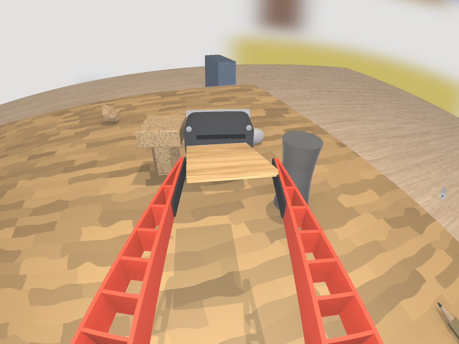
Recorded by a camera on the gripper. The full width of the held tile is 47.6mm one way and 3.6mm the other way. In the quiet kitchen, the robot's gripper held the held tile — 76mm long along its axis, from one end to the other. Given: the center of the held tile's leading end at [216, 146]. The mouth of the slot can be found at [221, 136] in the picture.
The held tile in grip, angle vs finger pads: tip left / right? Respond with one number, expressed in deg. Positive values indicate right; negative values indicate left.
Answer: -9
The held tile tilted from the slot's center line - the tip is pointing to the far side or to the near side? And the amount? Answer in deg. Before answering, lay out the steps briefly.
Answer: If it were straight, the held tile would be seen about 28° from end-on
It's seen about 13° from end-on
Its back end leans 28 - 13 = 15° to the near side, so its tip points to the far side
Final answer: Far side, 15°
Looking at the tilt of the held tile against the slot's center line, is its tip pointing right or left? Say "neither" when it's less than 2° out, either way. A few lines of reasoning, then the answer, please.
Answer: Tip at [216, 146]
50 mm back along its center line: [226, 163]
If it were straight, that would be at [218, 183]
The difference has a component of 9.0 px right
At about 1.64 px/mm, that's 9.0 / 1.64 = 5.5 mm
Its back end leans asin(5.5 / 50) = 6° that way, so its tip points left
Final answer: Left
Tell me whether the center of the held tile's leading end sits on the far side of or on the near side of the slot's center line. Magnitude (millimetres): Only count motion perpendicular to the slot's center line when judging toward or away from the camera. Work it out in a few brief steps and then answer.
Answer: Tip at [216, 146], slot at [221, 136]
Gap along the axis ≈ 49.6 mm
Pushed straight in, it lands at [215, 122]
Its miss has a component of 14.7 px to the near side
Scale that way ≈ 0.93 px/mm
Offset = 14.7 / 0.93 = 15.8 mm
Final answer: Near side, 15.8 mm
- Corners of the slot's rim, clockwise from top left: [196, 135], [245, 134], [245, 138], [196, 139]
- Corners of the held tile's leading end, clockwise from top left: [186, 145], [246, 142], [246, 146], [186, 150]
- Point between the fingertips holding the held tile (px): [229, 164]
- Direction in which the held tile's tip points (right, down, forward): [-0.17, -0.30, 0.94]
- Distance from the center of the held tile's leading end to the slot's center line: 16.5 mm
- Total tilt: 17°
